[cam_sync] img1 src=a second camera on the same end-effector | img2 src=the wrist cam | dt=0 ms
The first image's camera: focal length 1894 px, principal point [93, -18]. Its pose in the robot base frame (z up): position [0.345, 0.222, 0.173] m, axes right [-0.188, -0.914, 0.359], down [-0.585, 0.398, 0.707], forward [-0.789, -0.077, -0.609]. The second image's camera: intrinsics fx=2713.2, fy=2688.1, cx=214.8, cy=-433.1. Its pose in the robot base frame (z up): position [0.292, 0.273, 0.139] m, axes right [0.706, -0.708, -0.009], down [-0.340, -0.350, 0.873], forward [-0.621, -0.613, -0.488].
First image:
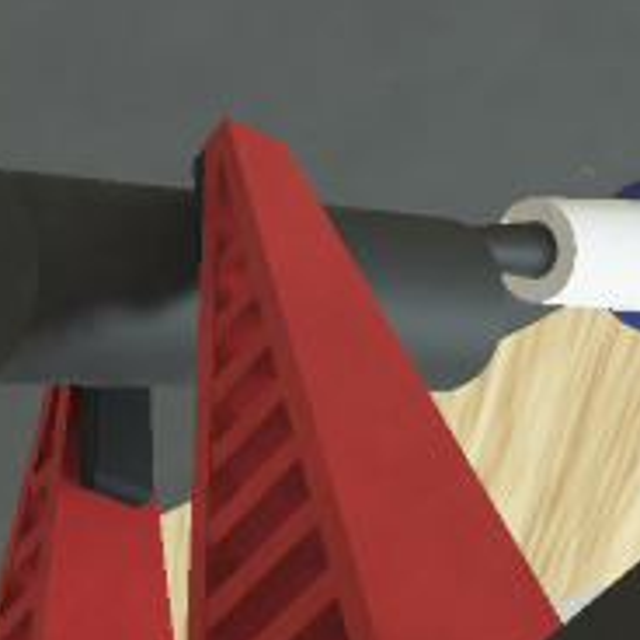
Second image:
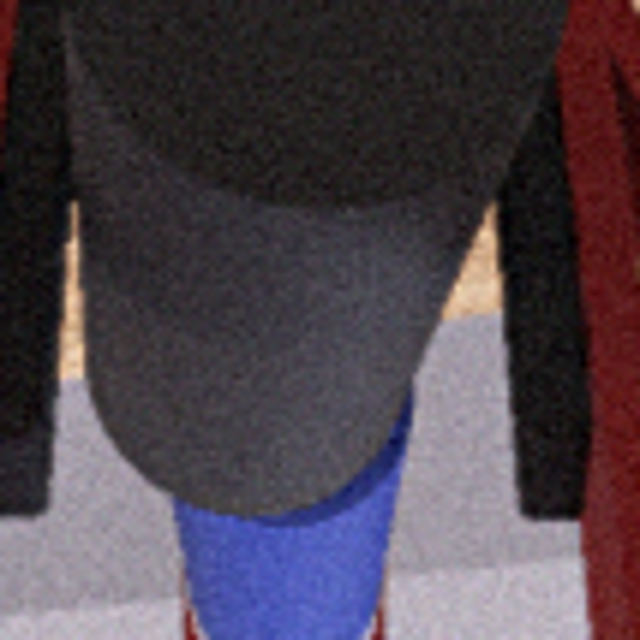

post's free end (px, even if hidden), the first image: [451, 245]
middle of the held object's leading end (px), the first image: [438, 304]
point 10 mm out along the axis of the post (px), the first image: [357, 240]
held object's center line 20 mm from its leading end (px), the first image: [243, 291]
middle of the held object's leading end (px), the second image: [246, 348]
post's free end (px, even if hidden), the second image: [283, 257]
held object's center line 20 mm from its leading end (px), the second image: [272, 207]
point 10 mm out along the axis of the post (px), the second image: [282, 186]
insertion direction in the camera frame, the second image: [0.02, 0.49, 0.87]
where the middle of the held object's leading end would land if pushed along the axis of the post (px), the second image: [247, 367]
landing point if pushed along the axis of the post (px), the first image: [468, 304]
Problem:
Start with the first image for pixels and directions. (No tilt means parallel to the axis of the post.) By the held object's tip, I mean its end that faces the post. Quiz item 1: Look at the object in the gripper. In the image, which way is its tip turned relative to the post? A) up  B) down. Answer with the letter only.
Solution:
B
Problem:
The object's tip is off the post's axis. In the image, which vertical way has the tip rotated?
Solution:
Down
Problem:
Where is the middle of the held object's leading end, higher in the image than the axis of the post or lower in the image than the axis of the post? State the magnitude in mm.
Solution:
lower, 4 mm
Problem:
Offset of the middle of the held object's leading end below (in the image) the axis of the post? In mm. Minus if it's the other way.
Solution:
4
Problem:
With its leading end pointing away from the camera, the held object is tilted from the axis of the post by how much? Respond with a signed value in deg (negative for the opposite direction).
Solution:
3
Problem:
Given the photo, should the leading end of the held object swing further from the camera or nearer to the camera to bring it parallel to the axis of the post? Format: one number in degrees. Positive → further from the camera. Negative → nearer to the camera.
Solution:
-3
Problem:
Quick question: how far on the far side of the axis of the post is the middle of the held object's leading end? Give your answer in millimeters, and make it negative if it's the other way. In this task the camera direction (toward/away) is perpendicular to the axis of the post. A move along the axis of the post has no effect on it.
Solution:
-2
